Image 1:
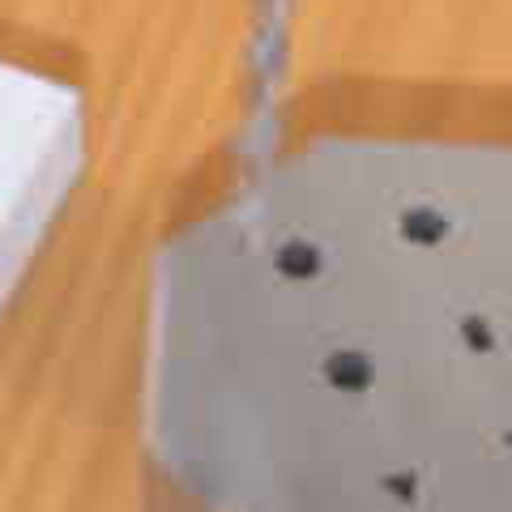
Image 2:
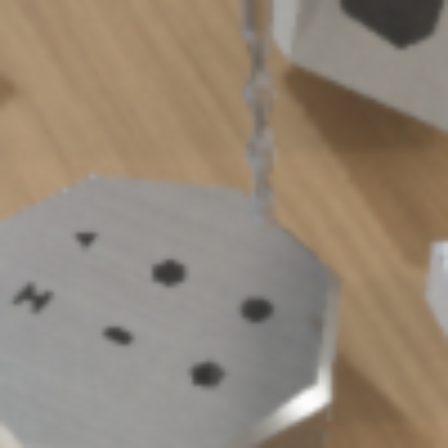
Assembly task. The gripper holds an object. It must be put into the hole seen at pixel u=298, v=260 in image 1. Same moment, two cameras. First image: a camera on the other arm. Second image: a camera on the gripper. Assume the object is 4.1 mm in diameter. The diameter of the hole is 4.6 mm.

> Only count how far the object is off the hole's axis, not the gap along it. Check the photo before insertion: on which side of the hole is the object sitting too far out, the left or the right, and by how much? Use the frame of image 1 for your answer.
The left, 5.2 mm
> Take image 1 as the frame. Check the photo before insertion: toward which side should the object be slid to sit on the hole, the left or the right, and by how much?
The right, 5.2 mm
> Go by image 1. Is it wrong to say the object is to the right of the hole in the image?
Yes
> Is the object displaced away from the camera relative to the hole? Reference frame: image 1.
No
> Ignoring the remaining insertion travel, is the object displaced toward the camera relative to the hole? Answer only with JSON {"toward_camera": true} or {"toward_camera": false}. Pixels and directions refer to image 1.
{"toward_camera": true}
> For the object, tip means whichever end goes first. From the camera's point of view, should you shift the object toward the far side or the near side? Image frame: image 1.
The far side
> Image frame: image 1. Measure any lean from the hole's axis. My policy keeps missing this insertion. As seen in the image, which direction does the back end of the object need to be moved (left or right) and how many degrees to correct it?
Left, 2 degrees
